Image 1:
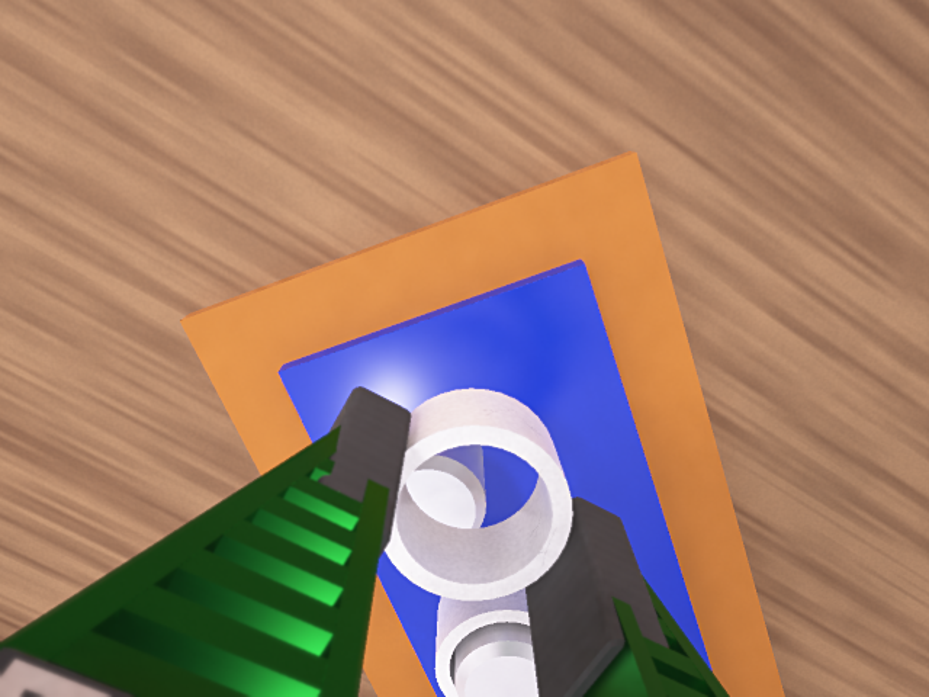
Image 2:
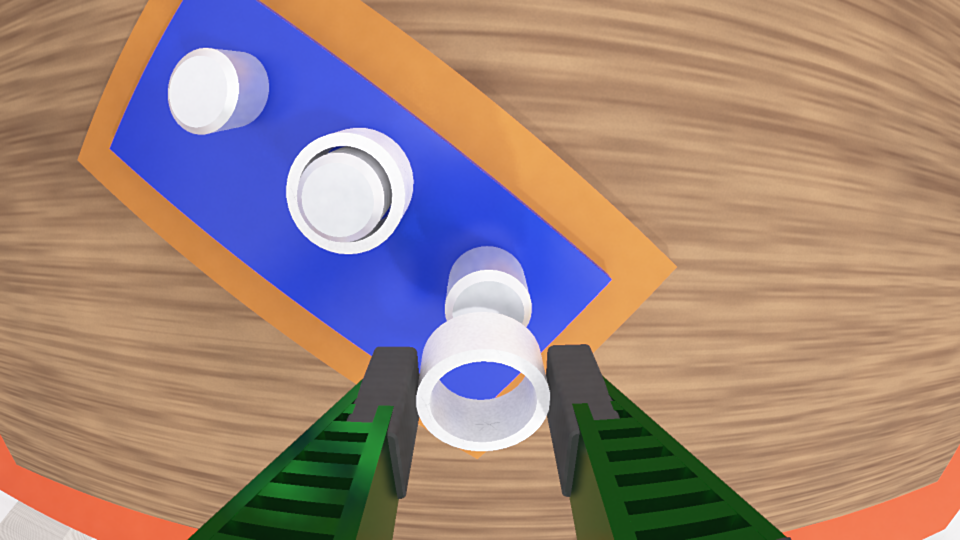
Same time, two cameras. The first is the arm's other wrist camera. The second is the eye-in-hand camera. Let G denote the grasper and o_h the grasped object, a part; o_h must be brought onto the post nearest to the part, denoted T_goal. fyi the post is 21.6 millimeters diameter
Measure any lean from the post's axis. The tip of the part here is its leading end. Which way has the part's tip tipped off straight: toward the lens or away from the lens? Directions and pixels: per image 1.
Away from the lens, by 3°.
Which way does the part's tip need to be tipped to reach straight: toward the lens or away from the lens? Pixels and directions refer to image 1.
Toward the lens, by 3°.
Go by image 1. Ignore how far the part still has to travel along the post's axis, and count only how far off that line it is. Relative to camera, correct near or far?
Far
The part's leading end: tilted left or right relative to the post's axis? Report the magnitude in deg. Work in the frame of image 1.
left, 1°
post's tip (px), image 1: (428, 511)
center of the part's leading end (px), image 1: (471, 468)
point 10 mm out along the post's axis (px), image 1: (425, 544)
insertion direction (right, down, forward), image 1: [-0.01, -0.32, 0.95]
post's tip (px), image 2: (488, 314)
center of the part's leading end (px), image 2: (481, 363)
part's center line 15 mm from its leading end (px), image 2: (483, 401)
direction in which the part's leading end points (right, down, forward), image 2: [-0.02, -0.41, 0.91]
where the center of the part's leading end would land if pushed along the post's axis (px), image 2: (481, 358)
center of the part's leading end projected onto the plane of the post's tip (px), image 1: (471, 462)
